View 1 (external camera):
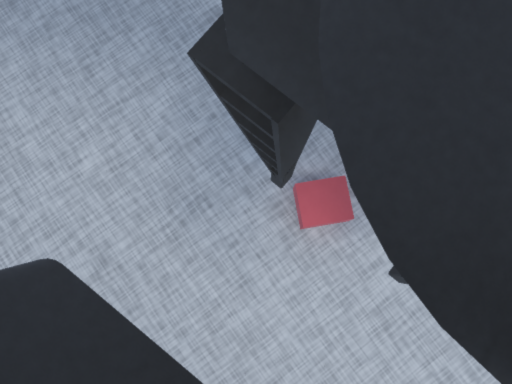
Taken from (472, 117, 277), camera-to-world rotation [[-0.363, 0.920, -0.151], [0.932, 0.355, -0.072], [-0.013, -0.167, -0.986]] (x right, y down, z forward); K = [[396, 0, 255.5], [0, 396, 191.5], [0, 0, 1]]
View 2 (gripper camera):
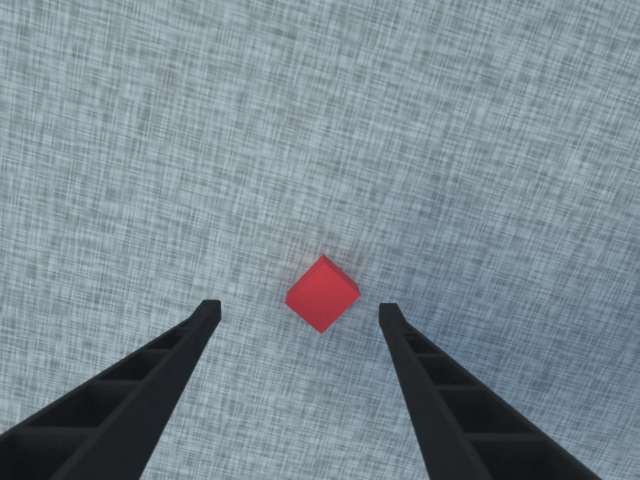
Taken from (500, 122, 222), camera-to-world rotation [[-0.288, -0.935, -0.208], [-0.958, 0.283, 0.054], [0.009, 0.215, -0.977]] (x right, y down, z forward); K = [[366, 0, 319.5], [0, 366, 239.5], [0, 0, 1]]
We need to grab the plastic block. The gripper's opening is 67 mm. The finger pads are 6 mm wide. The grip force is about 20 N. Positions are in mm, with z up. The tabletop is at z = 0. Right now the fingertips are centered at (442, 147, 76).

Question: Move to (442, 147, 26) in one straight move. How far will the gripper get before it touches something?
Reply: All the way

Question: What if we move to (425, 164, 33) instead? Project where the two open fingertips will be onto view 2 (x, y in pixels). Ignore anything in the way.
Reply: (223, 313) and (344, 315)

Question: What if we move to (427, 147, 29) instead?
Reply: (251, 298) and (371, 301)
